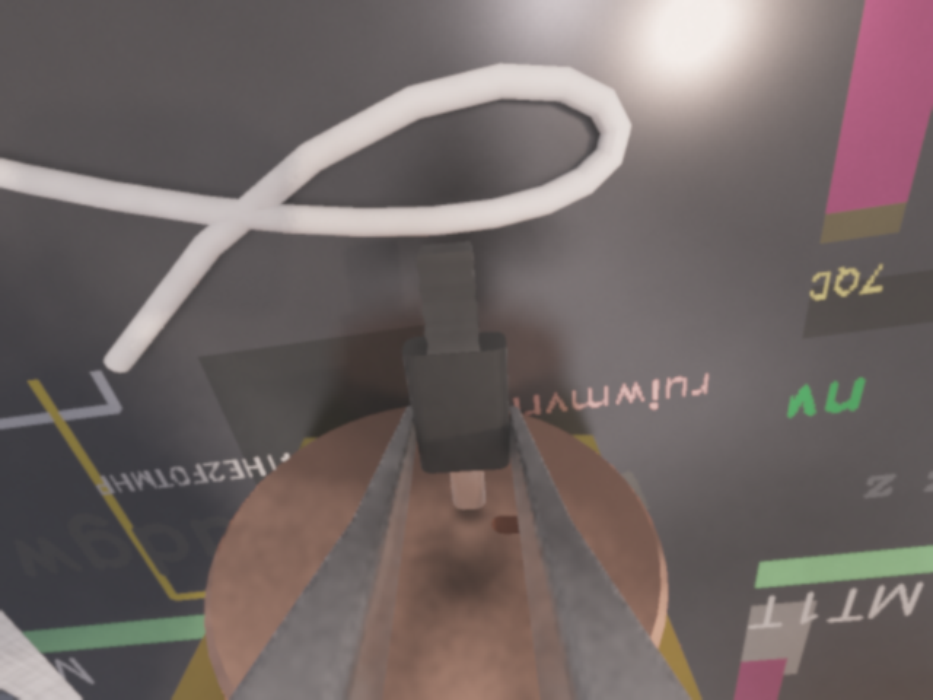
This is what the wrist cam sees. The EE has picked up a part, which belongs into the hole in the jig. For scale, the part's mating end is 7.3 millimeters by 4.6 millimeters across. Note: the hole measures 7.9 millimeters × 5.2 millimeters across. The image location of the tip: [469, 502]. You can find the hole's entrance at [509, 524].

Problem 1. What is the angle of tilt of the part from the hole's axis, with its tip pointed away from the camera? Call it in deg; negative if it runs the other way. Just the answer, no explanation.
-2
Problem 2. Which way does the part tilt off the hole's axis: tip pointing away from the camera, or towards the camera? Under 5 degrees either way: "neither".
neither
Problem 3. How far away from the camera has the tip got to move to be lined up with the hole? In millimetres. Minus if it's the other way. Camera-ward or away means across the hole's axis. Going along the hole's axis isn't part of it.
-4.2
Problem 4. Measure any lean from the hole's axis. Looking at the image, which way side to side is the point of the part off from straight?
Right
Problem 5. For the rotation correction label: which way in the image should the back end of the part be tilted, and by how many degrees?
Right, 4°
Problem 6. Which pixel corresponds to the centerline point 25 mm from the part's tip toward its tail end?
[460, 405]
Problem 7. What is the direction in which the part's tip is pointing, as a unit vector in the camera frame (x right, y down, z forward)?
[0.08, 0.91, 0.40]
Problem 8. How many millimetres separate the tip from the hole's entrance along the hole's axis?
1.9 mm
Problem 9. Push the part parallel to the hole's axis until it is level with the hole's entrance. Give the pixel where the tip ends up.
[469, 508]
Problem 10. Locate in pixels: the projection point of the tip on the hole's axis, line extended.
[510, 518]
